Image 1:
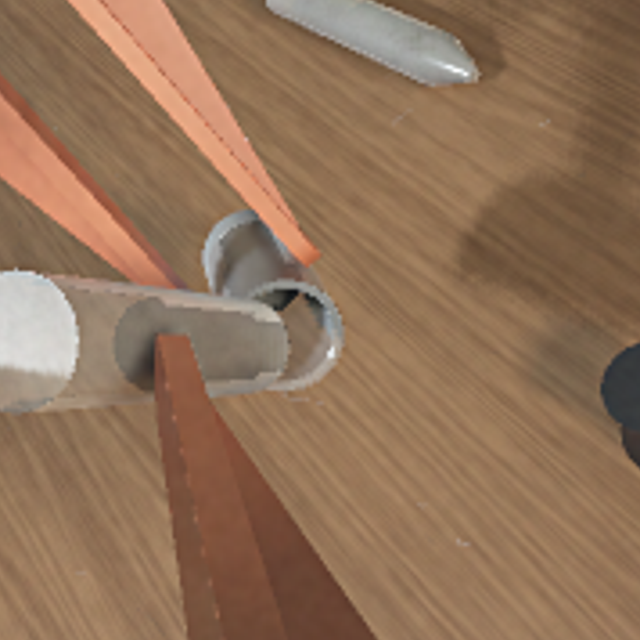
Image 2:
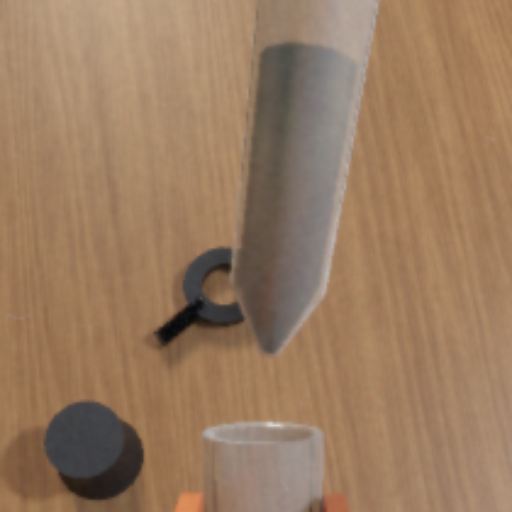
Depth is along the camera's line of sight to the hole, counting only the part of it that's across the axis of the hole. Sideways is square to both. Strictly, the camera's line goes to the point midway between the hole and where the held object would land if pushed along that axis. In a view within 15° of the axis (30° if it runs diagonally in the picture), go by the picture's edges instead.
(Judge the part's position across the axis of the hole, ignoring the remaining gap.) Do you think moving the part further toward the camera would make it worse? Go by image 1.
Yes
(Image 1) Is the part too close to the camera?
Yes.
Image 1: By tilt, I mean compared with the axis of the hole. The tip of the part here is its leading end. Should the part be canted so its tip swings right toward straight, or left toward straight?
Left
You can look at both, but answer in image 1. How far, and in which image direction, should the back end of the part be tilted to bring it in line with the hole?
16° to the right
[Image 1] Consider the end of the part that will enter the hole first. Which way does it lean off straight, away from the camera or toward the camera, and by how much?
Away from the camera, 29°
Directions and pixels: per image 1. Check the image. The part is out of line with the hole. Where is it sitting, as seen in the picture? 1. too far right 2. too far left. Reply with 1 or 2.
2
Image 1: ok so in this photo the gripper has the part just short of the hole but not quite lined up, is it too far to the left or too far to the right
too far to the left
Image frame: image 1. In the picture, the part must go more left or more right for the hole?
More right
